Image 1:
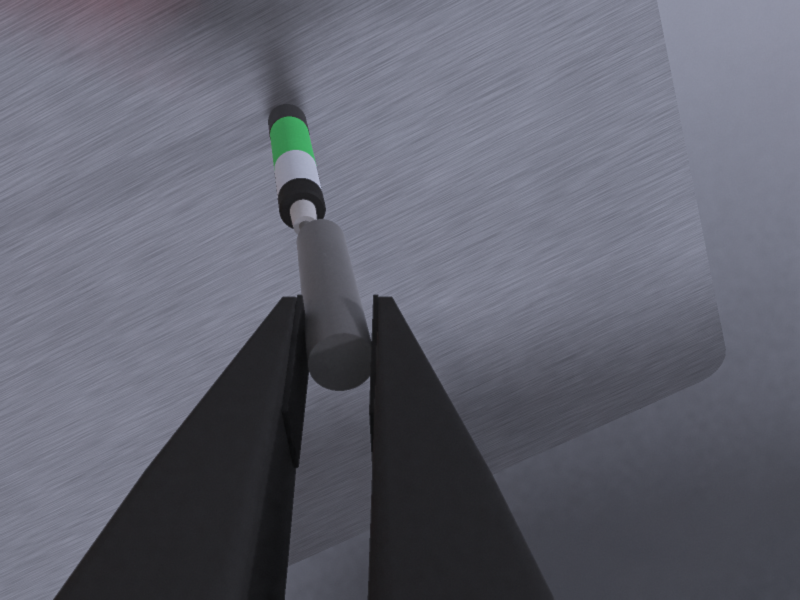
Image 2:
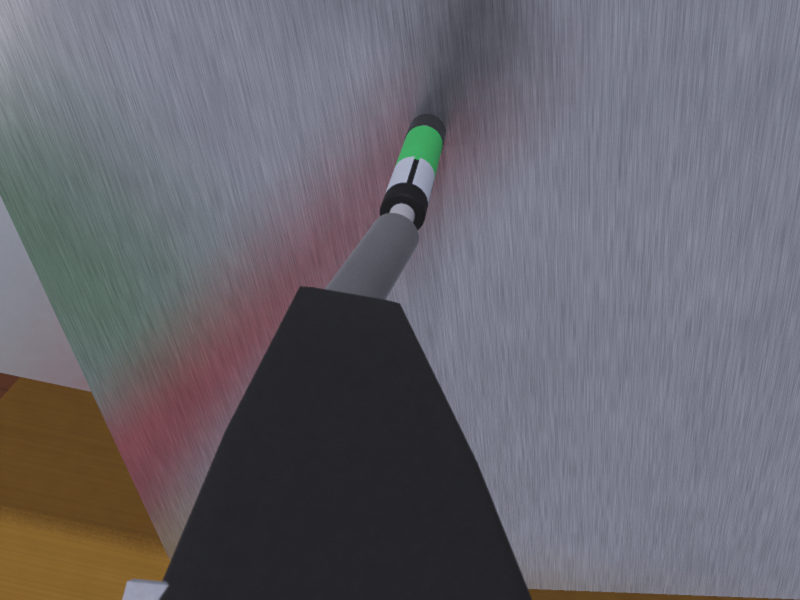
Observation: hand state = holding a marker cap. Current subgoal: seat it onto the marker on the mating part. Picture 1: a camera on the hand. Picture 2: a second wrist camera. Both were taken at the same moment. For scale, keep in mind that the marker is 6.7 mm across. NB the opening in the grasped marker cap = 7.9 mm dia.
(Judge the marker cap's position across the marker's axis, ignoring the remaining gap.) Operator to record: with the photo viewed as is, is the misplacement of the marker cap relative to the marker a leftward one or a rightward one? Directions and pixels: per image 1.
Rightward
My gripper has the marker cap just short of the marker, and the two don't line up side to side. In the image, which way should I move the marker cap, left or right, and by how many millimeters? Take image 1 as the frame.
Left, 3 mm
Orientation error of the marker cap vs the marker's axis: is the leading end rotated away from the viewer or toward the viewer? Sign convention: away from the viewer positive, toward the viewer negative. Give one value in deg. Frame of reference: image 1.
8.8
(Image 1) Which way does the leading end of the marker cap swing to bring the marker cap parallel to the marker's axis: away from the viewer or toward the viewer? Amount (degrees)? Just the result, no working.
Toward, 8.8°
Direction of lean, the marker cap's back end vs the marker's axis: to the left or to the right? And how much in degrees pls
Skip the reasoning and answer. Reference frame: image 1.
Left, 0.8°
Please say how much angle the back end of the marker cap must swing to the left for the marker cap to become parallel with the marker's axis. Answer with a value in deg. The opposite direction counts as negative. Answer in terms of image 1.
-0.8
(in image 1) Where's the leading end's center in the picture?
(321, 241)
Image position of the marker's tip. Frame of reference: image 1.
(307, 237)
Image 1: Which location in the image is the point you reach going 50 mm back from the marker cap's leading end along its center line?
(338, 343)
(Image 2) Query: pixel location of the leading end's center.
(395, 234)
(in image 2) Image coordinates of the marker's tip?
(394, 239)
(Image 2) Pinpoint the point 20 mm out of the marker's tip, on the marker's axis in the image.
(381, 282)
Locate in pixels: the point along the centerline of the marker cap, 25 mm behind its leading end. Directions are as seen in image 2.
(361, 286)
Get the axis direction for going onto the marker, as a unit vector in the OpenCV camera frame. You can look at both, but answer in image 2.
[0.14, -0.55, 0.83]
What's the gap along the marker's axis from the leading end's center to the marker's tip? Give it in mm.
3 mm
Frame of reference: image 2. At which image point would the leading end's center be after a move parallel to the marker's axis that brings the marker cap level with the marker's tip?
(397, 229)
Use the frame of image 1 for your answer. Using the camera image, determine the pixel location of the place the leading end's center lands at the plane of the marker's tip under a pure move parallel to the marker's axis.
(319, 235)
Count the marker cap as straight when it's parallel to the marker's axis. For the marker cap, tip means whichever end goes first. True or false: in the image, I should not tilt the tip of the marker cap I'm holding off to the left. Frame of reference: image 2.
False
